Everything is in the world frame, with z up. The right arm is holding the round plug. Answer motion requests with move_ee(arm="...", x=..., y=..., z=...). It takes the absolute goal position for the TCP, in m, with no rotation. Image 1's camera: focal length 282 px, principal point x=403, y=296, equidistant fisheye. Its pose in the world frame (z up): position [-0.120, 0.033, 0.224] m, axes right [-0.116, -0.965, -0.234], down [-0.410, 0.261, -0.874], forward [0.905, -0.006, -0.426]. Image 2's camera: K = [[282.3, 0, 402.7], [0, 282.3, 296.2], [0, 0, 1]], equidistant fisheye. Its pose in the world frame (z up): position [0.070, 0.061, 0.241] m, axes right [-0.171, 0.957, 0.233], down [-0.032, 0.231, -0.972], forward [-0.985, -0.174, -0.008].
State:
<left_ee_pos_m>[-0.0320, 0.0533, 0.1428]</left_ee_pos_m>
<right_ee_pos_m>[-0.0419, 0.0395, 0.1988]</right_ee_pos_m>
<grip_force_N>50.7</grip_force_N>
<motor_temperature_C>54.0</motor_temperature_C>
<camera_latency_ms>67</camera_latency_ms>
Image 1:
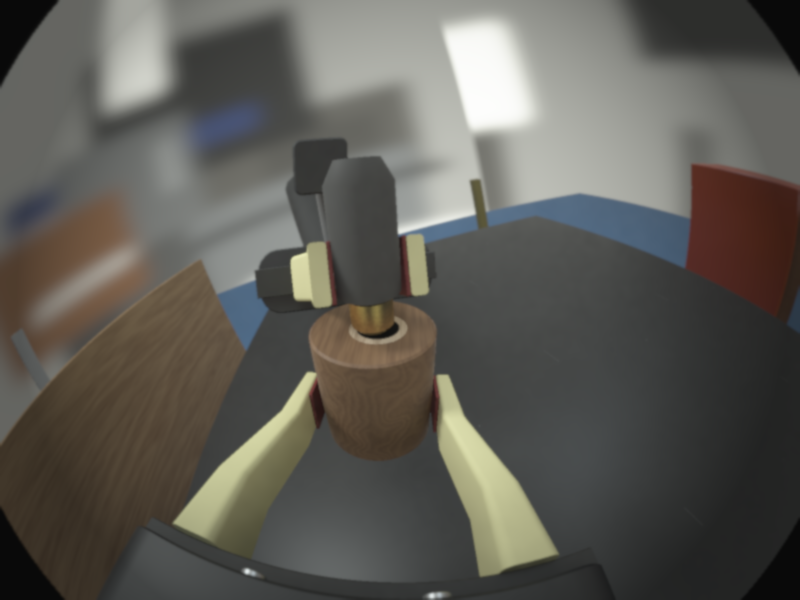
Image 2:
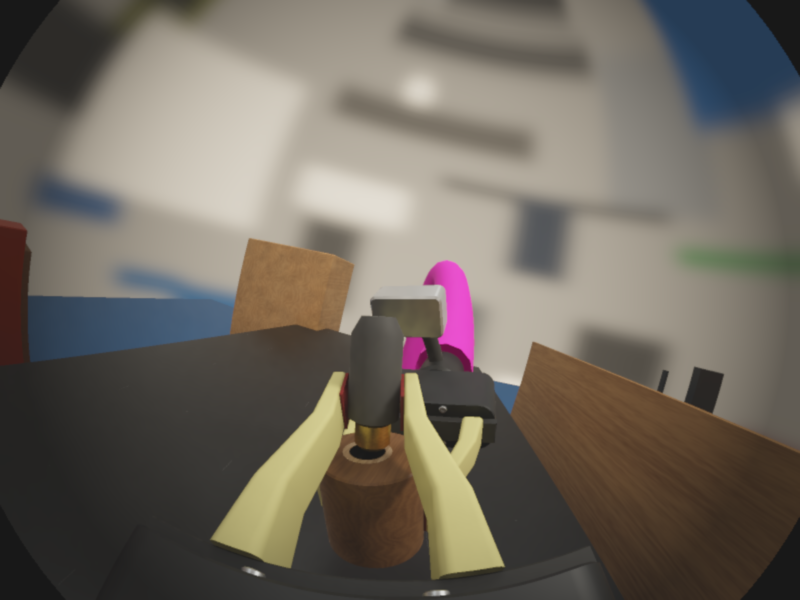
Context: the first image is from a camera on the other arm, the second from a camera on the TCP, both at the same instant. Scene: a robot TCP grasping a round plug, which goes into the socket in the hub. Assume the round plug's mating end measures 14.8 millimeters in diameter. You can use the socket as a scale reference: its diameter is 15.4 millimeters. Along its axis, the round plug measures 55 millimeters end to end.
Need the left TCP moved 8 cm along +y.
move_ee(arm="left", x=-0.0320, y=0.1333, z=0.1428)
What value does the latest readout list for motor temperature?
54.0 C
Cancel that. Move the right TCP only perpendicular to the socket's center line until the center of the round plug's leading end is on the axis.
move_ee(arm="right", x=-0.0401, y=0.0380, z=0.1984)
